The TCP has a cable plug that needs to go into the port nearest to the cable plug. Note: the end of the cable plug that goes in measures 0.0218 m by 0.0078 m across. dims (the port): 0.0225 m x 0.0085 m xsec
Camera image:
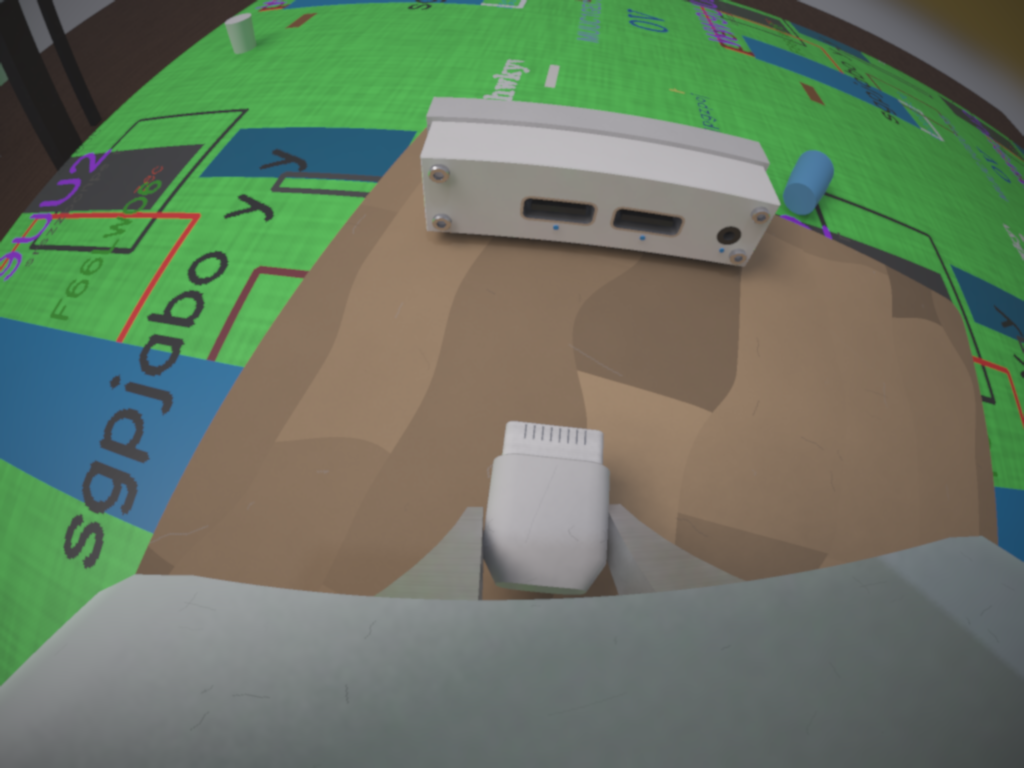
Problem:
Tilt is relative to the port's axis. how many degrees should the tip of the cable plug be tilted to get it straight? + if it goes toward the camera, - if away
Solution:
+2°

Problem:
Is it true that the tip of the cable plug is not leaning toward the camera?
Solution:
Yes

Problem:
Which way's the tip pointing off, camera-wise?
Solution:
Away from the camera.

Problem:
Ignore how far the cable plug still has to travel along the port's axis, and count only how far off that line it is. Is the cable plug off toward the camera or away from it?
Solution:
toward

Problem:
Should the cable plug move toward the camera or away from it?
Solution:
away

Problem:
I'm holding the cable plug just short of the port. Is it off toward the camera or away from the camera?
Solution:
It's off toward the camera.

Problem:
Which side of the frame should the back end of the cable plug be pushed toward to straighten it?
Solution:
Right
